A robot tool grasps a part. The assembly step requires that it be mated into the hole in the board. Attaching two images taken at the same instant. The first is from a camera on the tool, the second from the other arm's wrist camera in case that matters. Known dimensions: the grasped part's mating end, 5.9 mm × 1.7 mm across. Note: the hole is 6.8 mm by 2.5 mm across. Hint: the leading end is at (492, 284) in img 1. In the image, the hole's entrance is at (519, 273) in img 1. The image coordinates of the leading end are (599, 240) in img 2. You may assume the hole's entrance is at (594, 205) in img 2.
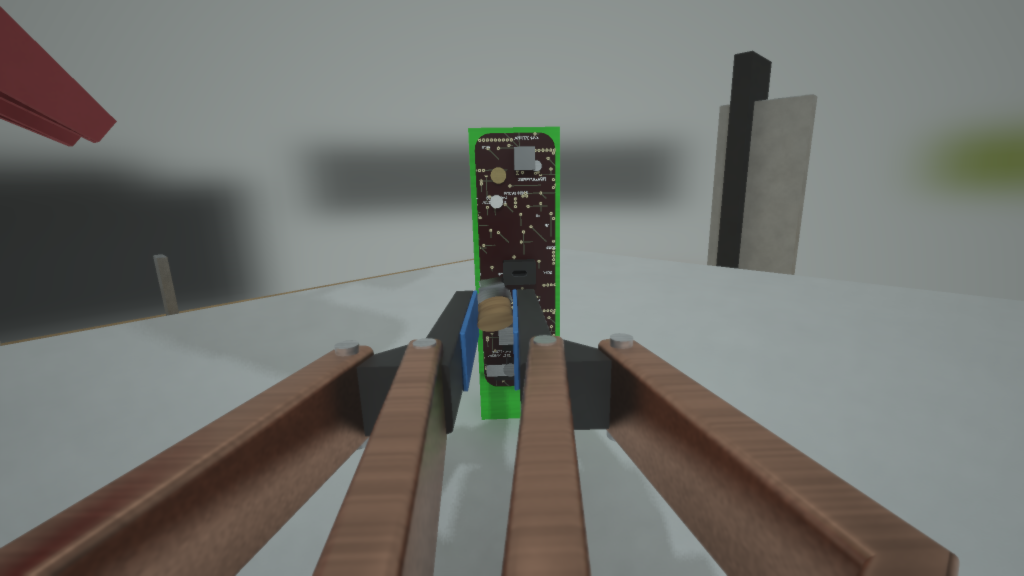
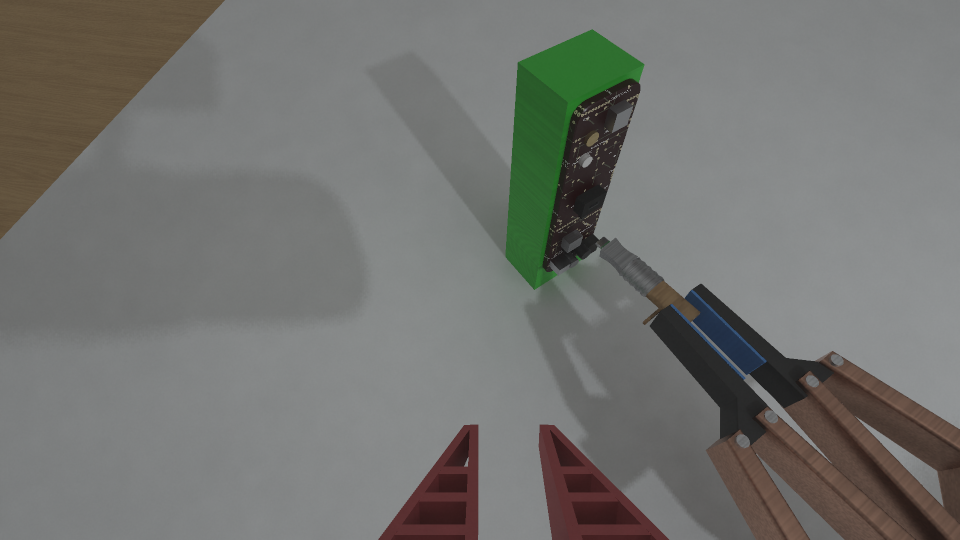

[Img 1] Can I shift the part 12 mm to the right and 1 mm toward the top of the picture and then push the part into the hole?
No. Tilt the part's back end 2° to the left, pivoting on its leading end. Roll it 10° clockwise, as seen from its back end. Then make that move, and guide it straight in.
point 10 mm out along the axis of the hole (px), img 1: (520, 278)
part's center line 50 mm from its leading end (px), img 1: (495, 318)
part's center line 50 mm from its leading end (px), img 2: (683, 313)
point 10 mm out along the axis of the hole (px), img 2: (607, 217)
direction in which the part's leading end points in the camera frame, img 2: [-0.60, -0.66, 0.45]
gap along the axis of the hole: 18 mm
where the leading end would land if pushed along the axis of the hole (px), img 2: (575, 216)
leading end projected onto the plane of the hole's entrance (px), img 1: (492, 275)
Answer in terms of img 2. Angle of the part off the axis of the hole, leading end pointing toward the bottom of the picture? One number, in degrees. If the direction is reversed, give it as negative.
2
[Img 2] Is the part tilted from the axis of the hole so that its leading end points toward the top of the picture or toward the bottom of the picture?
down
